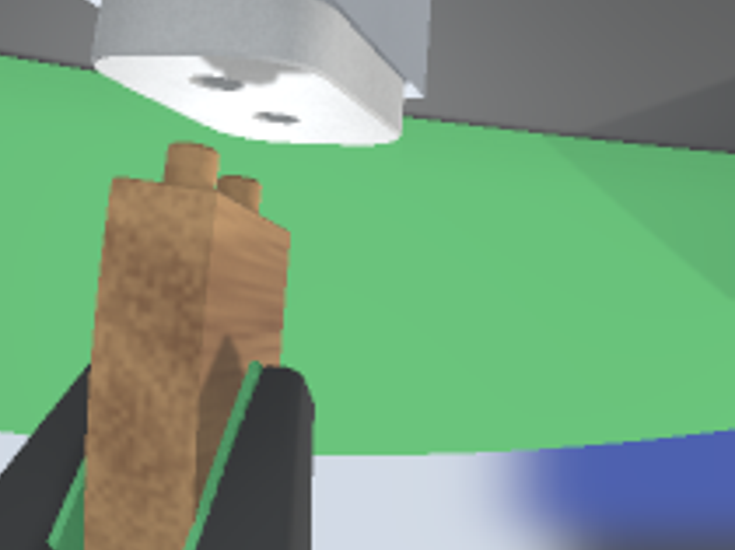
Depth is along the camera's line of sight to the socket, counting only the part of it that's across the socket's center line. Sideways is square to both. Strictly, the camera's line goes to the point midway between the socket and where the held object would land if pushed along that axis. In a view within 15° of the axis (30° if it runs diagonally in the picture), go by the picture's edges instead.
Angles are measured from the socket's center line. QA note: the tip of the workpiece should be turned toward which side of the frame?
Left
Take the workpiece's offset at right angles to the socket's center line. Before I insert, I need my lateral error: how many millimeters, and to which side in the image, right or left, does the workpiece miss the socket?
3.2 mm, left
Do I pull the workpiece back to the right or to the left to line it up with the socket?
right
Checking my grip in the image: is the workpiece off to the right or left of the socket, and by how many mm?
Left, 3.2 mm
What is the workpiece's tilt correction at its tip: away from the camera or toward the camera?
The tip needs 2° toward the camera.
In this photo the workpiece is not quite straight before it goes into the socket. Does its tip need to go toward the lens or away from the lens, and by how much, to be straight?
Toward the lens, 2°
